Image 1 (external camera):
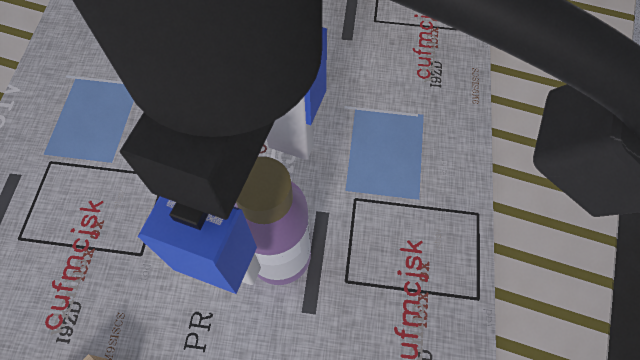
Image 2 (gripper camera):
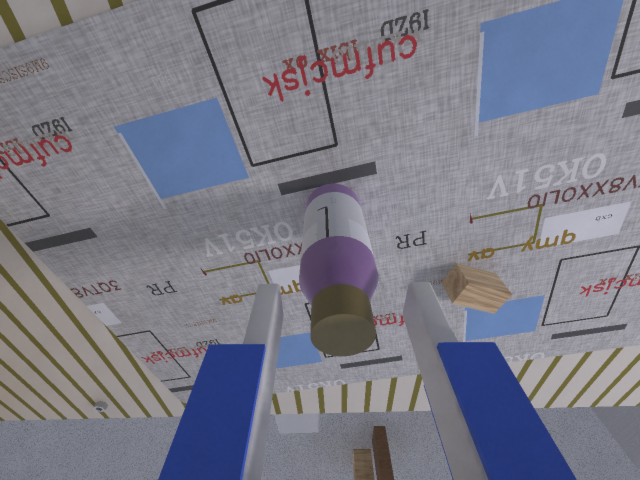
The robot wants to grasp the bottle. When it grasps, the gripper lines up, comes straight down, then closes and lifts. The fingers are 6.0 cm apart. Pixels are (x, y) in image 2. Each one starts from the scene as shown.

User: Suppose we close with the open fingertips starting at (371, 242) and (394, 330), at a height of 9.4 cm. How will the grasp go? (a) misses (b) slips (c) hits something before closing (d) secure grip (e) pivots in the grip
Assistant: b

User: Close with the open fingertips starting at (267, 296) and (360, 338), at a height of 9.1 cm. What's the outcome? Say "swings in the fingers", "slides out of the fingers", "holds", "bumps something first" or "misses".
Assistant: slides out of the fingers

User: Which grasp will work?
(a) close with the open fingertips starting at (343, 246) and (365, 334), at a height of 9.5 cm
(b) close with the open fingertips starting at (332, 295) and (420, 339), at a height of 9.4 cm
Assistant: (a)

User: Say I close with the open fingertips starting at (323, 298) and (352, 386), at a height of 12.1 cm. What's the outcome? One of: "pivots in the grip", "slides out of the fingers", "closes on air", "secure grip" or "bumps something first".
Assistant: closes on air

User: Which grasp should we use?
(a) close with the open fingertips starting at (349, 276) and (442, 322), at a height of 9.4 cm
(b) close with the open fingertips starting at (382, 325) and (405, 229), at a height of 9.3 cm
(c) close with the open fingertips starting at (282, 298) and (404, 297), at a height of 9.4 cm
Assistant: (c)

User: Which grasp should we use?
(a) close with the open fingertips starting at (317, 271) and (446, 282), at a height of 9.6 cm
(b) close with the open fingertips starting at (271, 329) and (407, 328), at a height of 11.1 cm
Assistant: (b)

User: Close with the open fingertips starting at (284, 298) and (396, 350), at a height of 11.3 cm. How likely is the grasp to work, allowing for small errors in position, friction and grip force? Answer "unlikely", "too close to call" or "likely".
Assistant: too close to call
